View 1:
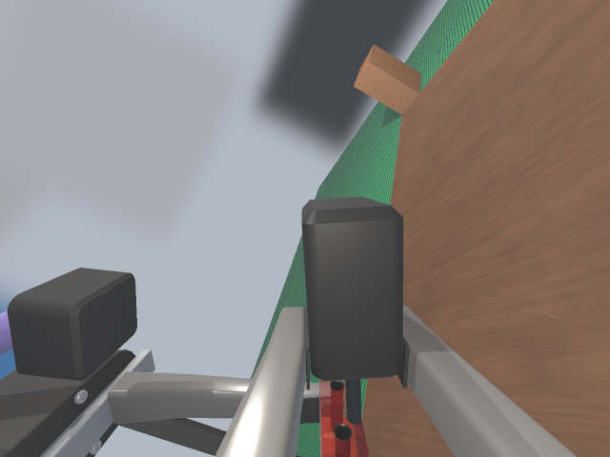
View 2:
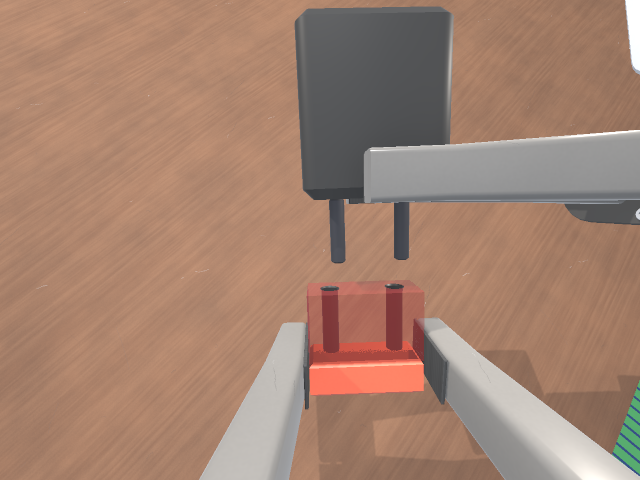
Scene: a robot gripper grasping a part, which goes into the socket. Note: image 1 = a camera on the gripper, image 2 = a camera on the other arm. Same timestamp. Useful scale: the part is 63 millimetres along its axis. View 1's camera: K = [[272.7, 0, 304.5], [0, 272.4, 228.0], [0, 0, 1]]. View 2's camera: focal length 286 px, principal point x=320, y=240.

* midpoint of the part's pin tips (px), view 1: x=348, y=394
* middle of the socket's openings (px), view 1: x=339, y=406
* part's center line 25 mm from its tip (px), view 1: x=346, y=323
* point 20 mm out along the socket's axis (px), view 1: x=340, y=354
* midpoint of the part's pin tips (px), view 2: x=370, y=260
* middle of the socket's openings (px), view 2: x=361, y=287
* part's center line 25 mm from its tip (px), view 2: x=368, y=175
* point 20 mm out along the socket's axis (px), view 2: x=361, y=219
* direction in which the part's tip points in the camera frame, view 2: [0.04, 0.99, 0.16]
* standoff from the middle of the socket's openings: 7 mm
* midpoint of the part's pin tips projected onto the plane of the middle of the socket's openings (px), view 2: x=370, y=284
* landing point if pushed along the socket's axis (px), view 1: x=348, y=413
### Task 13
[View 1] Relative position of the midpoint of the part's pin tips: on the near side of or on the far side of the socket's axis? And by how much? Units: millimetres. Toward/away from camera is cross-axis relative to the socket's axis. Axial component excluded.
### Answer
near side, 3 mm
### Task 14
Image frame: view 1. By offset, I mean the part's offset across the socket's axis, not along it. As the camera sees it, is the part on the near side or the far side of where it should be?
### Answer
the near side
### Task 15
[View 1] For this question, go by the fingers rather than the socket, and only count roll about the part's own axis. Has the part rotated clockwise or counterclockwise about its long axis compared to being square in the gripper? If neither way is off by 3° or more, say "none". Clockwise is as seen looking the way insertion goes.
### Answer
none
